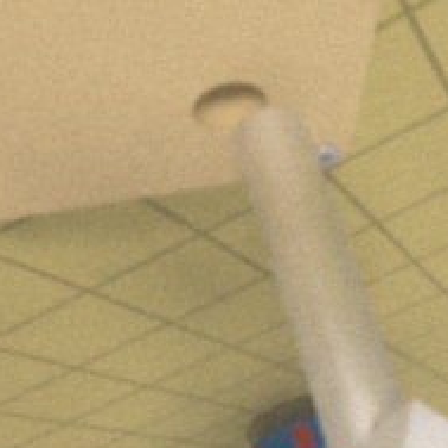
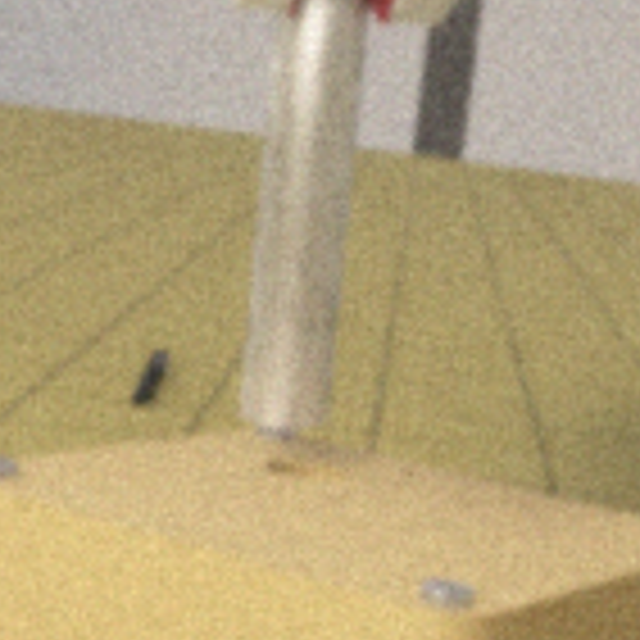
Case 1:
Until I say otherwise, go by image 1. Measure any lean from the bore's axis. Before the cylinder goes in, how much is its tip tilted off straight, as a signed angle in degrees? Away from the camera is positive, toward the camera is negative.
+3.0°
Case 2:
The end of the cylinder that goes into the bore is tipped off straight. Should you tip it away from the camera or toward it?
toward
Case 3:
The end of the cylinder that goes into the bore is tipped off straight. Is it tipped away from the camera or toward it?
away
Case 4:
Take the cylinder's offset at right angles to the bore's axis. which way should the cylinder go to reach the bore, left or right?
left
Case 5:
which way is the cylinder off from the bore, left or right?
right
